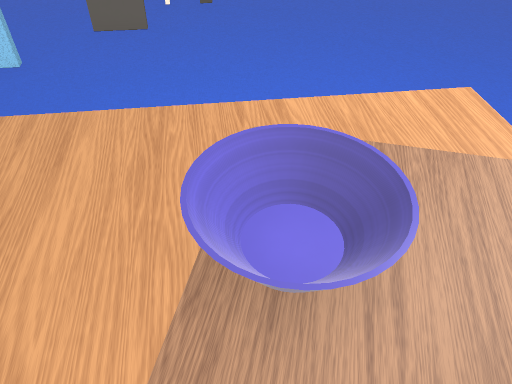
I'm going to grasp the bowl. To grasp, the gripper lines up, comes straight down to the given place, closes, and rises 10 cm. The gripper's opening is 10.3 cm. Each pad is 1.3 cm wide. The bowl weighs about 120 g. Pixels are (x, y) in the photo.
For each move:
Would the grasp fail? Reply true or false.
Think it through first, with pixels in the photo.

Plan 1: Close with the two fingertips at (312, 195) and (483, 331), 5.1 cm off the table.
Way in: clear.
Between the pads: nothing. They close 0.2 cm short of it.
Answer: true
